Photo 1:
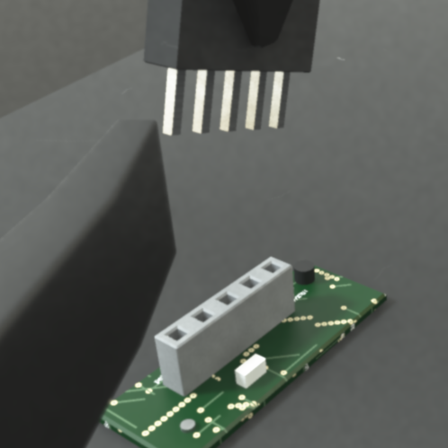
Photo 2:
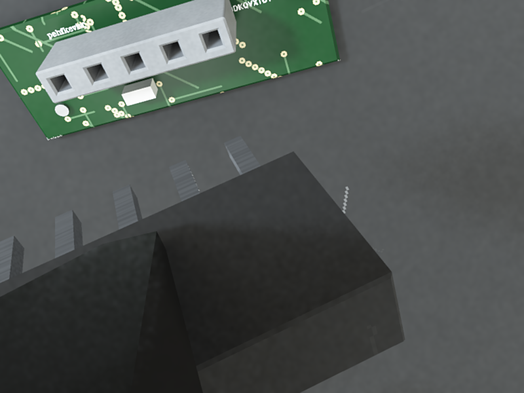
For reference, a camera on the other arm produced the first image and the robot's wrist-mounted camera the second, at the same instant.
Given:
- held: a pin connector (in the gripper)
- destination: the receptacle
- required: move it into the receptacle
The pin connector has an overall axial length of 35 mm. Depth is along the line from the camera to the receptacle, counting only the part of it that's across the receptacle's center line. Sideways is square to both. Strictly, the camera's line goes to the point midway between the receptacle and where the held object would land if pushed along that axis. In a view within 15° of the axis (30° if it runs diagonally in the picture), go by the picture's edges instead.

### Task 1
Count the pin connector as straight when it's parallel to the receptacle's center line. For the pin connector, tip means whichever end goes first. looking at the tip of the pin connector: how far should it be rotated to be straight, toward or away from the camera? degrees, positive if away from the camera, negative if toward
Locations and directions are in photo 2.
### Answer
-13°
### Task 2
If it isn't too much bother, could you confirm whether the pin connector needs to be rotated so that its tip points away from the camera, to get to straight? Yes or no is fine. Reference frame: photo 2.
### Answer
No
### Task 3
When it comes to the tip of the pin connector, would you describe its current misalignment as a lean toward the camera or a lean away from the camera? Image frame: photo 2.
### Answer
Away
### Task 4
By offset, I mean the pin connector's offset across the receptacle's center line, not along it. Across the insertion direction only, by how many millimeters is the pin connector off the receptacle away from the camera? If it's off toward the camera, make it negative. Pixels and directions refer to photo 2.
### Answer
-3.2 mm
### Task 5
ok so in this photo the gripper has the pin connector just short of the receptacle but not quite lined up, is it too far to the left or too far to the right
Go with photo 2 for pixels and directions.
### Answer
too far to the right
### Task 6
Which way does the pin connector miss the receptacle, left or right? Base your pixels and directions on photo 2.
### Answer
right
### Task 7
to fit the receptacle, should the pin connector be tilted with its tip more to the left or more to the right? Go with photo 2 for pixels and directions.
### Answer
right
